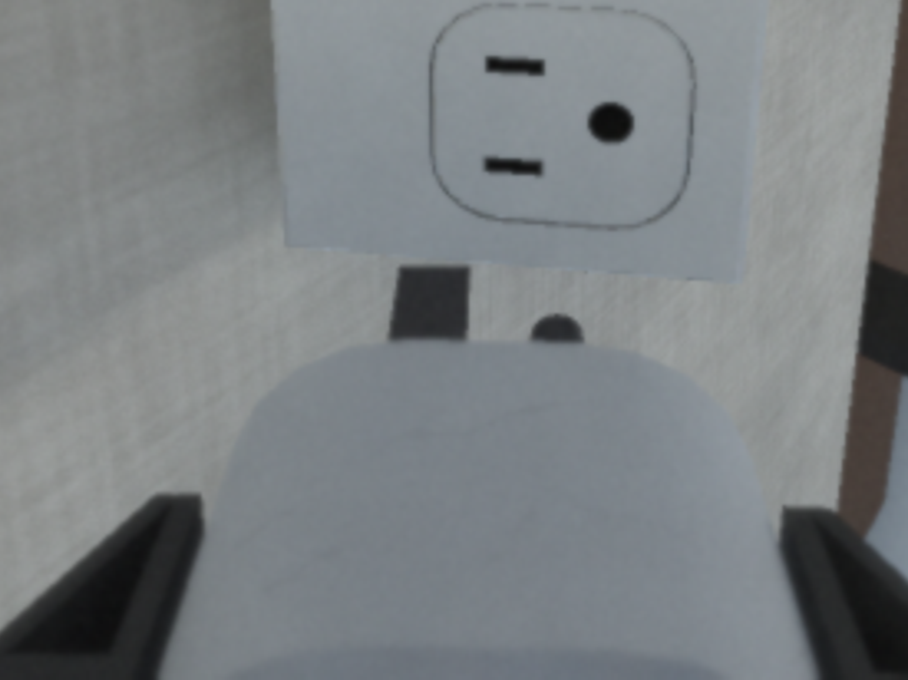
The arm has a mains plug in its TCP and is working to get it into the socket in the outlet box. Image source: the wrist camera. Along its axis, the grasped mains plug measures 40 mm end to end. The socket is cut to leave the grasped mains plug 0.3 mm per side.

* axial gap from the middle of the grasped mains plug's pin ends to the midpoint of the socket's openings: 25 mm
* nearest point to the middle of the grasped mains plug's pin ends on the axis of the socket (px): [548, 260]
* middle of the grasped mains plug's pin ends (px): [491, 331]
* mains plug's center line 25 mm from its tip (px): [489, 605]
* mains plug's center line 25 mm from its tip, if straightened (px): [451, 600]

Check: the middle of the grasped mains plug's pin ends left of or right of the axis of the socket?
left

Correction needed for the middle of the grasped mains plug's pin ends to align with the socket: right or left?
right
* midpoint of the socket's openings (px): [558, 119]

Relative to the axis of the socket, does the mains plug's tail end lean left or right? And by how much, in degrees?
right, 6°
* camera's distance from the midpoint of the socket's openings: 11.1 cm

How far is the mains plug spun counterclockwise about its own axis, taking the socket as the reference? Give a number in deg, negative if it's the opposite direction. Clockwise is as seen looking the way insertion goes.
0
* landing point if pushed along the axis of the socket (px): [515, 178]

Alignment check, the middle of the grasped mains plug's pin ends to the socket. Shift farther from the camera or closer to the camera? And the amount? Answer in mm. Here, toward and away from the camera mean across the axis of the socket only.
closer, 8 mm

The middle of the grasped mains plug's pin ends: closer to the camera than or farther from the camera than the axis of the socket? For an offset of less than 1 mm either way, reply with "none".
farther
